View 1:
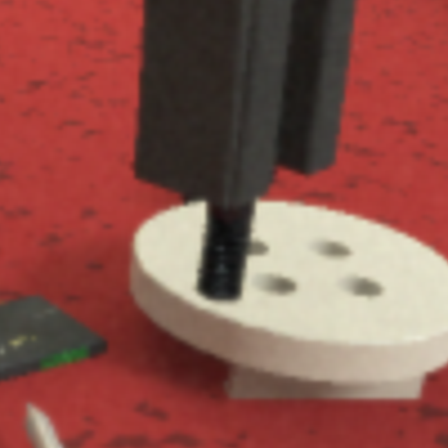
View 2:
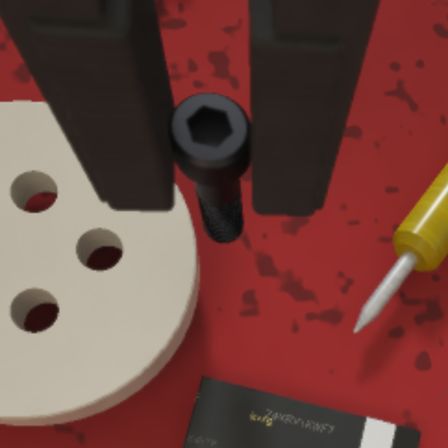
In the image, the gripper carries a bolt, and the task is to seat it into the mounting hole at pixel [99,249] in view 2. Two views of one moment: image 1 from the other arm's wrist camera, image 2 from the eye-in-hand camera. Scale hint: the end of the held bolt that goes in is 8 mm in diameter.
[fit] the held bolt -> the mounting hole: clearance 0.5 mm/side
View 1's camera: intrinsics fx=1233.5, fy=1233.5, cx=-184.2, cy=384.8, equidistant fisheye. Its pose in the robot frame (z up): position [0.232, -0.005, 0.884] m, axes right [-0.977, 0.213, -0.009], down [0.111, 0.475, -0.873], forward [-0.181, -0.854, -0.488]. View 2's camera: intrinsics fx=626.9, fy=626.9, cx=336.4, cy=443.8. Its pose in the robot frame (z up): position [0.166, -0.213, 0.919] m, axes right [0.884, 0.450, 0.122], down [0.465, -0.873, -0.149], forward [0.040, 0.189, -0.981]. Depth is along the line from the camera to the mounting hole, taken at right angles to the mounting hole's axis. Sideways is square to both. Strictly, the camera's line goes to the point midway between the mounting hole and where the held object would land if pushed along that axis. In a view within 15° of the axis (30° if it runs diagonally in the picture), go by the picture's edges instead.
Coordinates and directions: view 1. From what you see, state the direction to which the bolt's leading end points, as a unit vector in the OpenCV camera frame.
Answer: [-0.01, 0.88, 0.48]
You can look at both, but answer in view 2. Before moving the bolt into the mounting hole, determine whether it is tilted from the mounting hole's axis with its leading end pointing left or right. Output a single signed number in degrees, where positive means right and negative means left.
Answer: 1
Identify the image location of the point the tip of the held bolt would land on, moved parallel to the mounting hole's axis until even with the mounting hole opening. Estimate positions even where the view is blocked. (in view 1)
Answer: (213, 329)
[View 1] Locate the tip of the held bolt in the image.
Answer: (218, 293)
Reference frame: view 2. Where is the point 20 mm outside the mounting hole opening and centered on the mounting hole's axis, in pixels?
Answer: (70, 195)
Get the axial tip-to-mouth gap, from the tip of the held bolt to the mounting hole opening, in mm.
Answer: 6.4 mm
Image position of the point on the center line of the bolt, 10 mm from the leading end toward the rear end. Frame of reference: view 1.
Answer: (227, 236)
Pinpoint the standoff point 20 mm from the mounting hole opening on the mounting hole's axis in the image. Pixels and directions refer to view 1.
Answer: (288, 179)
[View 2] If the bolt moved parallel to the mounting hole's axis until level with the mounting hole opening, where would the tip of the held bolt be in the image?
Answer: (225, 241)
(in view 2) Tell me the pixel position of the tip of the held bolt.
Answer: (223, 225)
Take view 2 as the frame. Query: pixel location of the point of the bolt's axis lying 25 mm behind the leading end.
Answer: (212, 146)
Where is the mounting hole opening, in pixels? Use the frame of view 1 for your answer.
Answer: (273, 283)
